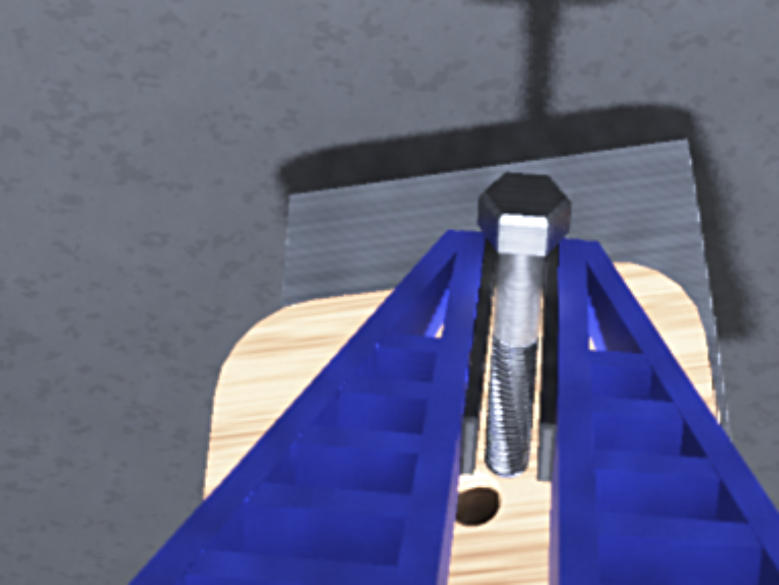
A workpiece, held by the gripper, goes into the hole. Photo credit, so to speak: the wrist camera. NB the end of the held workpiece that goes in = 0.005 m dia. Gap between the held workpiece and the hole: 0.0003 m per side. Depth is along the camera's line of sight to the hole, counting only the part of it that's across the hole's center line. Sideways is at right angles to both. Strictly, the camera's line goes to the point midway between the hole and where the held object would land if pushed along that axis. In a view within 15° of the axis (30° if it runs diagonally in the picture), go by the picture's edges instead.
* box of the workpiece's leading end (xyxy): [484, 444, 528, 479]
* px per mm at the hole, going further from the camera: 8.3
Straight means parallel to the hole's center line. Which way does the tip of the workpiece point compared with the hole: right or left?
Left
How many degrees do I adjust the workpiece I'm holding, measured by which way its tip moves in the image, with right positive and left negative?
18°
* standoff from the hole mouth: 8 mm
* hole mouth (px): (474, 499)
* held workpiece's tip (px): (506, 461)
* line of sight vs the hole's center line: 28 degrees
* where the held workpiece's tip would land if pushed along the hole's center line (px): (519, 494)
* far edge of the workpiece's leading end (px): (498, 445)
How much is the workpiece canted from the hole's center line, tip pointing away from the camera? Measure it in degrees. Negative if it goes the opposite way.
-10
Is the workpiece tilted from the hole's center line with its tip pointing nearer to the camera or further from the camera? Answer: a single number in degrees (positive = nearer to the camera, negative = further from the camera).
+10
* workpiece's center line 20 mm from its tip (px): (516, 320)
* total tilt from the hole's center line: 21 degrees
